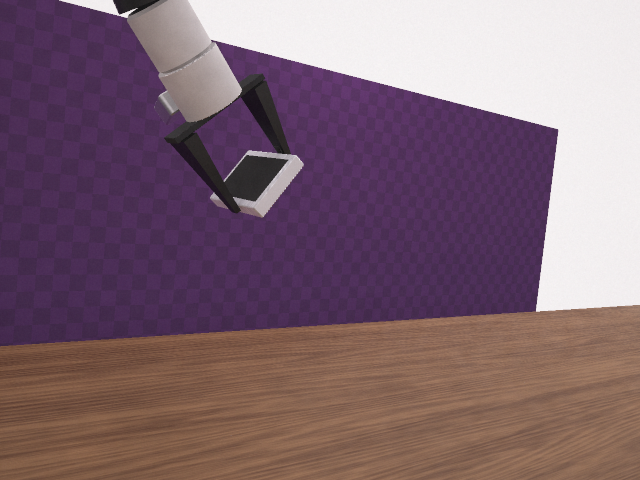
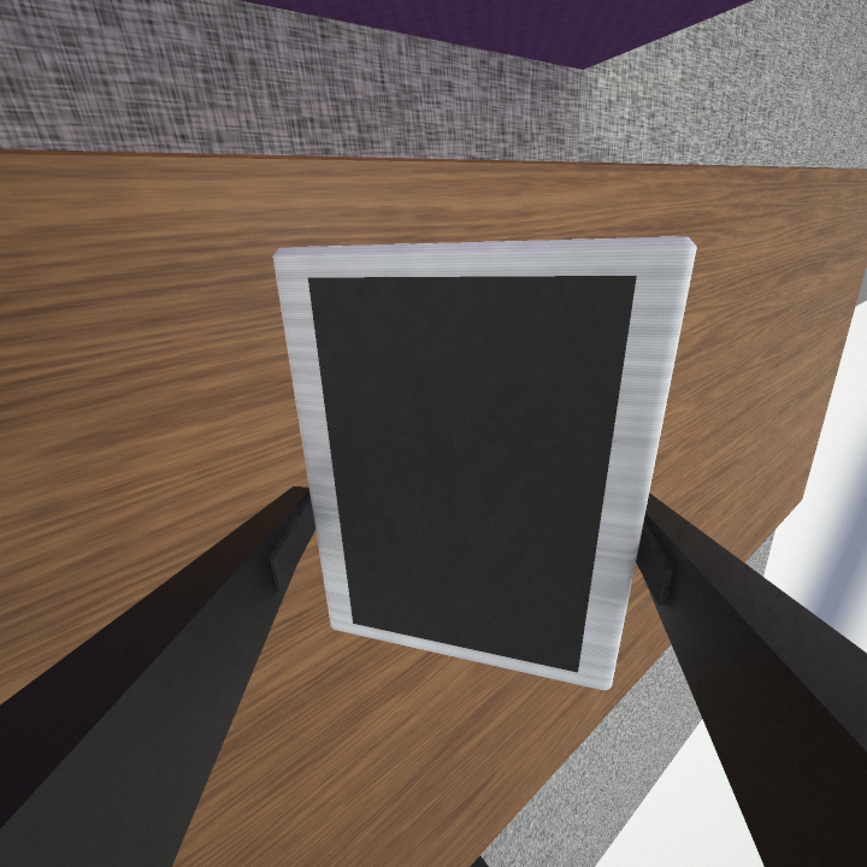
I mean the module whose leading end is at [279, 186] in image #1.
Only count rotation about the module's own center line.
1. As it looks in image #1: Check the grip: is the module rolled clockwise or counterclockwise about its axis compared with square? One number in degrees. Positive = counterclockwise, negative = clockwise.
12.1
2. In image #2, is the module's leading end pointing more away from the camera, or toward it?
Away
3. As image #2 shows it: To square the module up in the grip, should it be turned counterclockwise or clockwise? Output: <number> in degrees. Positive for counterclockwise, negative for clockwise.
12.1
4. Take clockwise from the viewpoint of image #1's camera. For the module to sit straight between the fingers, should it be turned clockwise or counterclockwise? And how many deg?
Clockwise, 12.1°
